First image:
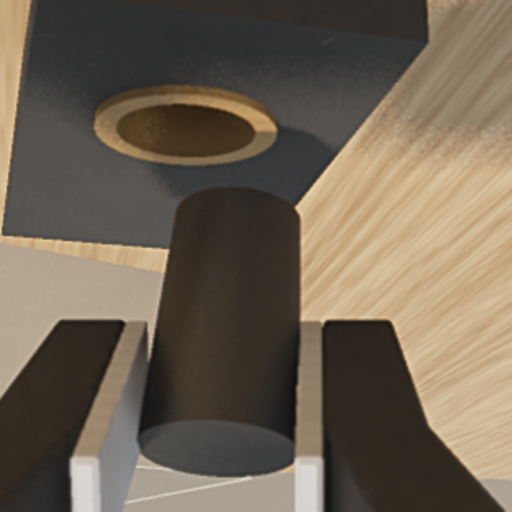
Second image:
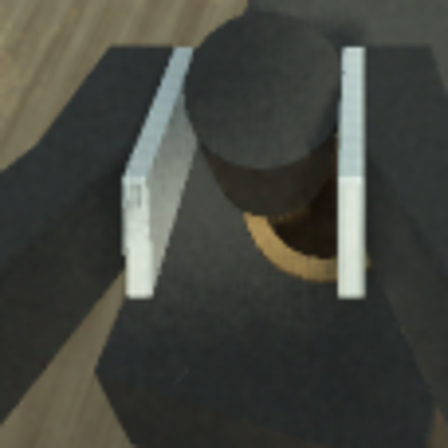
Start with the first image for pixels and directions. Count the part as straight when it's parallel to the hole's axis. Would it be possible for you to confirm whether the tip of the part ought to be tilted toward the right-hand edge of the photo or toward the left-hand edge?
It ought to be tilted toward the left-hand edge.

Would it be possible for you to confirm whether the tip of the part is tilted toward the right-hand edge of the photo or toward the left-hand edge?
It is tilted toward the right-hand edge.

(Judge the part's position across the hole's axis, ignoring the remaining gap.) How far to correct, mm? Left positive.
6.8 mm

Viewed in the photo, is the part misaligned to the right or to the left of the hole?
Right

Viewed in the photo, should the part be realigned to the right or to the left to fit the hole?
Left

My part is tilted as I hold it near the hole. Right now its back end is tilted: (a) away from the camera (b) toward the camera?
b
